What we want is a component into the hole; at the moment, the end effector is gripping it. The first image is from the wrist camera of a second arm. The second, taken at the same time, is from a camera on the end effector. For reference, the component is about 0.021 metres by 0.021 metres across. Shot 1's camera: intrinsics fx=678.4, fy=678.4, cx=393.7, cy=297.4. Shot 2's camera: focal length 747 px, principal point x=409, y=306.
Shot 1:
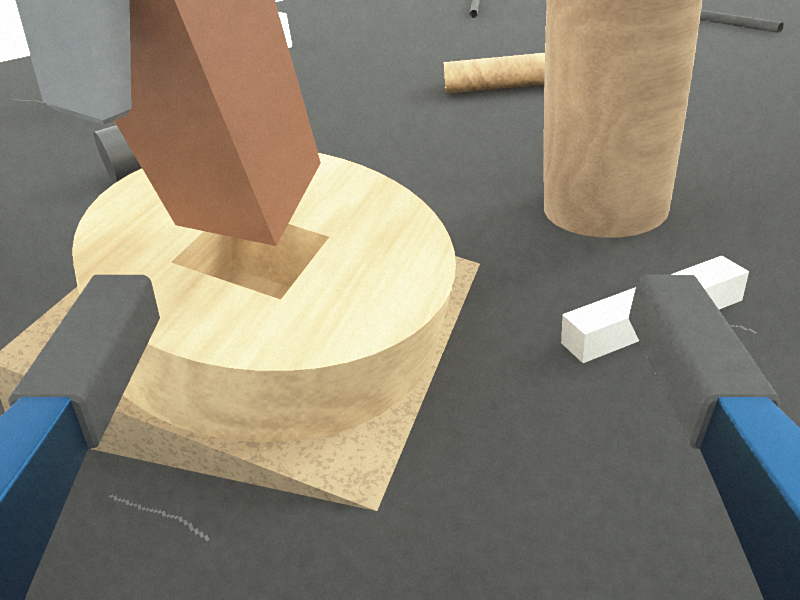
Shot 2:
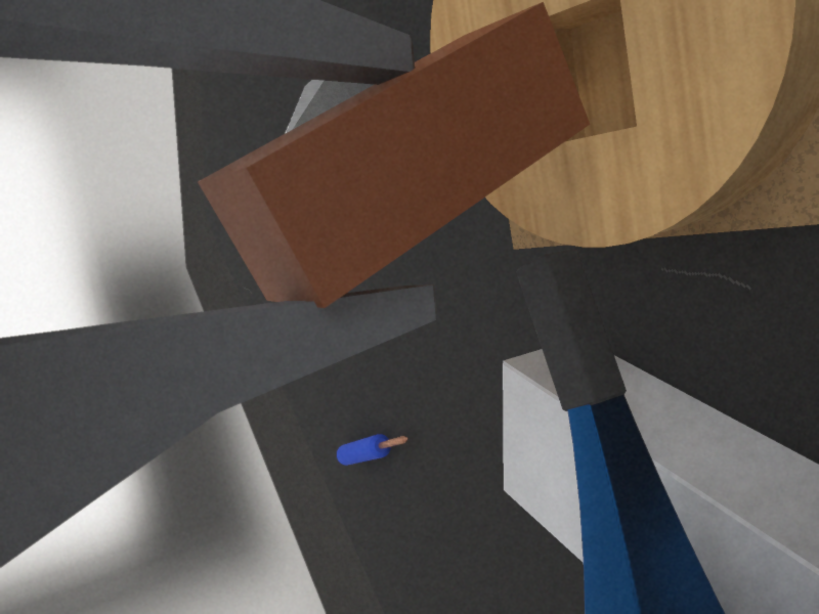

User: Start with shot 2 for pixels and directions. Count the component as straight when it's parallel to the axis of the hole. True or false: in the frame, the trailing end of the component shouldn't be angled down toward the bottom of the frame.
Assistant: True
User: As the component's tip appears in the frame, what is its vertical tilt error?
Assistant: Tip tilted up
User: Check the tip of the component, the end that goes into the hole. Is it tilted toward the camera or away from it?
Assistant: Toward the camera
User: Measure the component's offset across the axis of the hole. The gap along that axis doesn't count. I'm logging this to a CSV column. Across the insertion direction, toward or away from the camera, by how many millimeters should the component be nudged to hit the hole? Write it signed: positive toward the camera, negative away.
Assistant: 1
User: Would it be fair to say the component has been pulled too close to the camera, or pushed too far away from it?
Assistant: pushed
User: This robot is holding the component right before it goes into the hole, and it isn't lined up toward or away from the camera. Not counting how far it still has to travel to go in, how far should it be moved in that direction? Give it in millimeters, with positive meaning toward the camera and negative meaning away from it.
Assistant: +1 mm
